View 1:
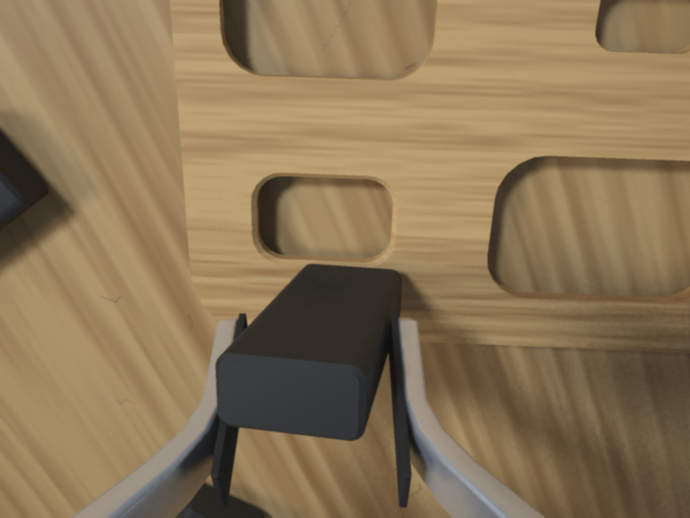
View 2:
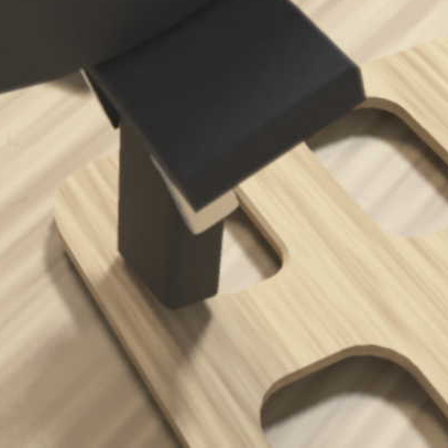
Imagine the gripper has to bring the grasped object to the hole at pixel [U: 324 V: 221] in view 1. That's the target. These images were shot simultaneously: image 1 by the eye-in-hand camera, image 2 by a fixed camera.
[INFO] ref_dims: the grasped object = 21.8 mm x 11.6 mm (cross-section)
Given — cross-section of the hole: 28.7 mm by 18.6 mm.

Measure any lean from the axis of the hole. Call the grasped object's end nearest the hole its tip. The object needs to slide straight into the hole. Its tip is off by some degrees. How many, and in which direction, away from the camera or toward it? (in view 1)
6 degrees, away from the camera.

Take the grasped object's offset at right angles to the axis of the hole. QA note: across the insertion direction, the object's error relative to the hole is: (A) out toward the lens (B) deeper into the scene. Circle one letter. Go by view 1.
B

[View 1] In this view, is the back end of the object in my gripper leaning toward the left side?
Yes

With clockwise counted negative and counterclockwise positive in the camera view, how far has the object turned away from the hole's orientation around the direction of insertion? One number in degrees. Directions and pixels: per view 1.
+2°

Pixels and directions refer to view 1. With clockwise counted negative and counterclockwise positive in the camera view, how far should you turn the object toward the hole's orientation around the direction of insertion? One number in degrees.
-2°

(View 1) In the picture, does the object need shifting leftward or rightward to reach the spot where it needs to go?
It needs shifting leftward.
